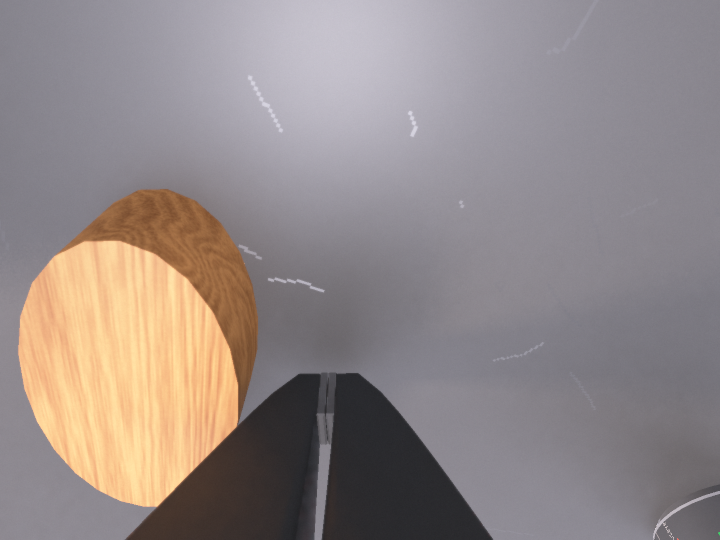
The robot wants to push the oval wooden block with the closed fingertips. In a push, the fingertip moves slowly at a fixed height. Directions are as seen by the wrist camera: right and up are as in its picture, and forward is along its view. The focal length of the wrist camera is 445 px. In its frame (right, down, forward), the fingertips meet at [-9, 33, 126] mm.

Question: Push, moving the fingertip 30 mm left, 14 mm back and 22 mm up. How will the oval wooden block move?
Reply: It slides, and turns counterclockwise by about 30° (seen from above).
